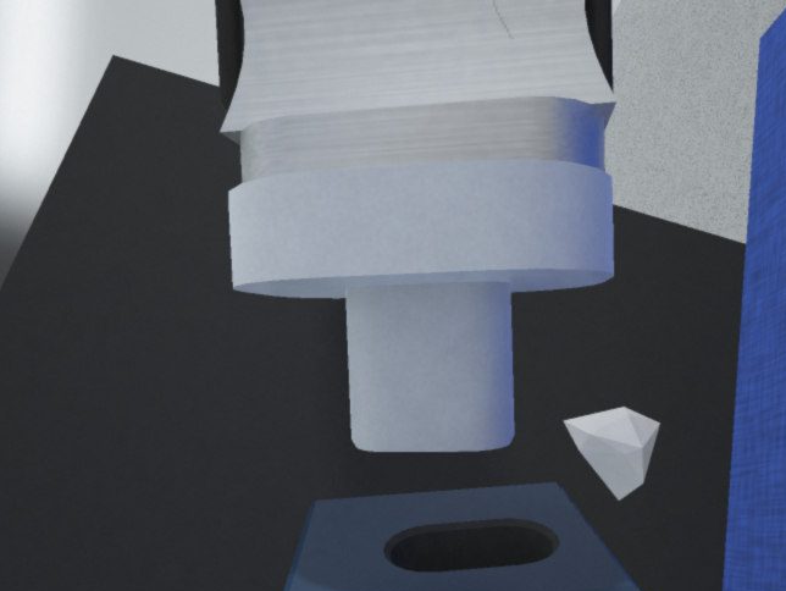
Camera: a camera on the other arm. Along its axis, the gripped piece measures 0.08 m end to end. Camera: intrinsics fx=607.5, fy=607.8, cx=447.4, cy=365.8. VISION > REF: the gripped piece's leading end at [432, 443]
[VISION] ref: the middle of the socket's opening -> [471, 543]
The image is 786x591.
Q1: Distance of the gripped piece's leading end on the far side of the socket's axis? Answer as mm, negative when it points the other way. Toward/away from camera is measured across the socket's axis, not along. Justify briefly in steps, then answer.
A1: Tip at [432, 443], socket at [471, 543]
Gap along the axis ≈ 16.9 mm
Pushed straight in, it lands at [437, 538]
Its miss has a component of 6.4 px away from the camera
Scale that way ≈ 2.72 px/mm
Offset = 6.4 / 2.72 = 2.4 mm
Answer: 2.4
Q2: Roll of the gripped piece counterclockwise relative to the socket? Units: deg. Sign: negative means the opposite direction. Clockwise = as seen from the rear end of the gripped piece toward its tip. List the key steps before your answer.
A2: Across its tip, its midline runs from [358, 444] to [509, 442]
Matched to the socket, that would run from [356, 447] to [508, 439]
So it's rolled about 12° clockwise
Answer: -12
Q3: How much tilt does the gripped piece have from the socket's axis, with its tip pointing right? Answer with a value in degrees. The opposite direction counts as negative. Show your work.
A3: Tip at [432, 443]
50 mm back along its center line: [422, 137]
If it were straight, that would be at [417, 127]
The difference has a component of 3.3 px right
At about 6.37 px/mm, that's 3.3 / 6.37 = 0.5 mm
Its rear end leans asin(0.5 / 50) = 1° that way, so its tip points left
Answer: -1
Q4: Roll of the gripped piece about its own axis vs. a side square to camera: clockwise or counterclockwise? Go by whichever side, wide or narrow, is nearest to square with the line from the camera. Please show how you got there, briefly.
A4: Across its tip, its midline runs from [358, 444] to [509, 442]
Square to the camera, that would run from [356, 446] to [508, 440]
So it's rolled about 9° clockwise
Answer: Clockwise
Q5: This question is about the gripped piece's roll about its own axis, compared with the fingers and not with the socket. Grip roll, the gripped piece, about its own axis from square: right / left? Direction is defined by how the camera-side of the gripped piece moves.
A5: Left
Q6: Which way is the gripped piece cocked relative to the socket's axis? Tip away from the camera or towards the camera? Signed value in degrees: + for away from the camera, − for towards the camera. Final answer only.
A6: -7
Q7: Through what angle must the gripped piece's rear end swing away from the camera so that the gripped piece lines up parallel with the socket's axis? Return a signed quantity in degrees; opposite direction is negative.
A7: -7
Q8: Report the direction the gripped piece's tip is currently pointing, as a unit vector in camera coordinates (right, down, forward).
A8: [0.03, 1.00, 0.06]
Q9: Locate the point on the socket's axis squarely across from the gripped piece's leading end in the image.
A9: [468, 446]
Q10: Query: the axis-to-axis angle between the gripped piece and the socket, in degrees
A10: 7
